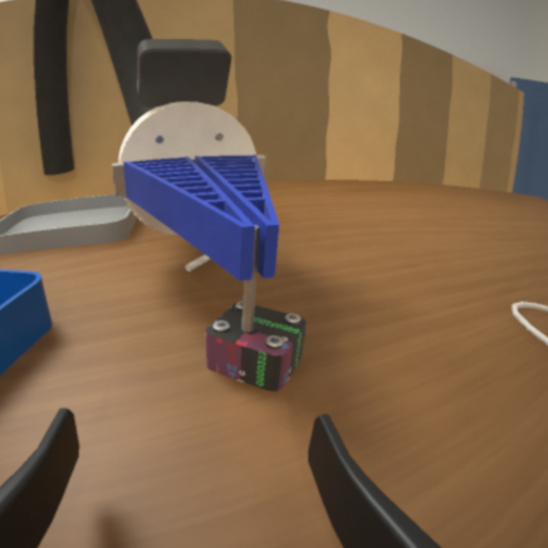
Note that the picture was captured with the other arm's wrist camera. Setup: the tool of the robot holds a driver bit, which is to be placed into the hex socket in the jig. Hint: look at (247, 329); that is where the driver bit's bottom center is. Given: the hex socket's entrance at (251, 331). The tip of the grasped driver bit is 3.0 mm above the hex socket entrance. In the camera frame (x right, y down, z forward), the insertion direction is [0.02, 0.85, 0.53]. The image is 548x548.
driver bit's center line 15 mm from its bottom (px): (249, 293)
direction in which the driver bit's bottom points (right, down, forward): [0.00, 0.80, 0.59]
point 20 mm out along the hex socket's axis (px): (253, 282)
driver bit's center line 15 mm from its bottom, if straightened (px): (248, 292)
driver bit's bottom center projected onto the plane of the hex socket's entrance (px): (246, 336)

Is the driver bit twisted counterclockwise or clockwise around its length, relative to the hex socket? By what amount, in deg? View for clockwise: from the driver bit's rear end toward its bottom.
Can't tell exactly from this view: somewhere between 16° clockwise and 34° counterclockwise. A closer look or another angle would help.

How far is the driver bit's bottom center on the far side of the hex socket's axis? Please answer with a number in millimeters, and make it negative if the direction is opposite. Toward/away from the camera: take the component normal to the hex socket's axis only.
-4

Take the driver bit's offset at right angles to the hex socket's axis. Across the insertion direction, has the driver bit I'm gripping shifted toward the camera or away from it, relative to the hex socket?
It has shifted toward the camera.

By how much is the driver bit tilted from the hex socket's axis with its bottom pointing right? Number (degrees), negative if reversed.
-2

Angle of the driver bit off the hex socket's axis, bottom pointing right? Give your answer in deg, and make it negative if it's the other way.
-2

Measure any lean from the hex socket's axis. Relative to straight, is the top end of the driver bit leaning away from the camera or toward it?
It leans 4 degrees toward the camera.

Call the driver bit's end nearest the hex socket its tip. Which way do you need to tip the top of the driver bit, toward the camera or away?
away
